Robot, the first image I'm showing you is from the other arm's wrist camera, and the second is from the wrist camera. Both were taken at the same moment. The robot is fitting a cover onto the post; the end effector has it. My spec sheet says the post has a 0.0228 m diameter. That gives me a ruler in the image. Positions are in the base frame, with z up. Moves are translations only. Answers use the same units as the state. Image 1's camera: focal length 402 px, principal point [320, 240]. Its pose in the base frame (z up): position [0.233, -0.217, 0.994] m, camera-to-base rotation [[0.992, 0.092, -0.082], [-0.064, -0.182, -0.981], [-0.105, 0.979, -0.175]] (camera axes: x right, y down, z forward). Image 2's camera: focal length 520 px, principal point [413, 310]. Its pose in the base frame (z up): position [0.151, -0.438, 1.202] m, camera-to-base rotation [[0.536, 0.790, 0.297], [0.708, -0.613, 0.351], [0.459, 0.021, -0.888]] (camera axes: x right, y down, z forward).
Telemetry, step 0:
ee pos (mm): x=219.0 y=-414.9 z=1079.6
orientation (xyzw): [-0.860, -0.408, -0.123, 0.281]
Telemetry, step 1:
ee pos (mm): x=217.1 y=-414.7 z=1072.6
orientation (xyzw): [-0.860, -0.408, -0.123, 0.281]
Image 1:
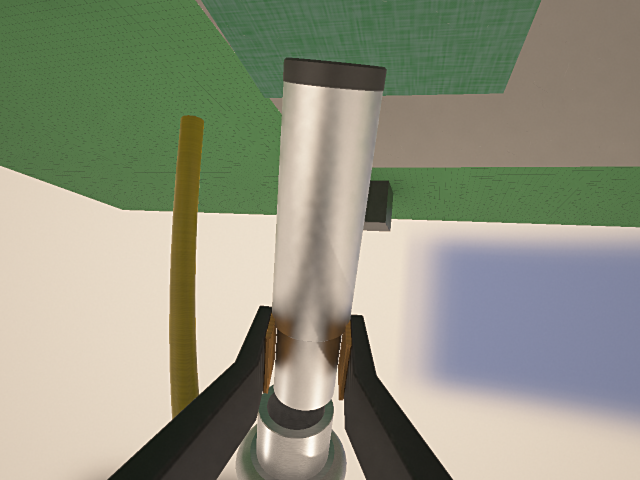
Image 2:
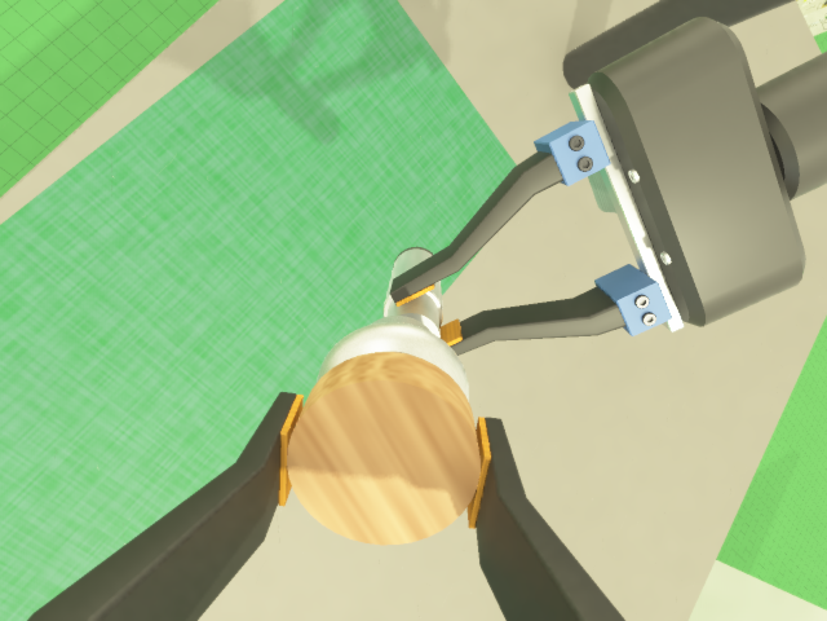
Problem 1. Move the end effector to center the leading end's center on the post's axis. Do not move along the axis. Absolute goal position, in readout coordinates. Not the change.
x=219.7 y=-411.7 z=1074.7

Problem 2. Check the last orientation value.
[-0.860, -0.408, -0.123, 0.281]

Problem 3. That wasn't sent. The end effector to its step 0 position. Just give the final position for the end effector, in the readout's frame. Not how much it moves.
x=219.0 y=-414.9 z=1079.6
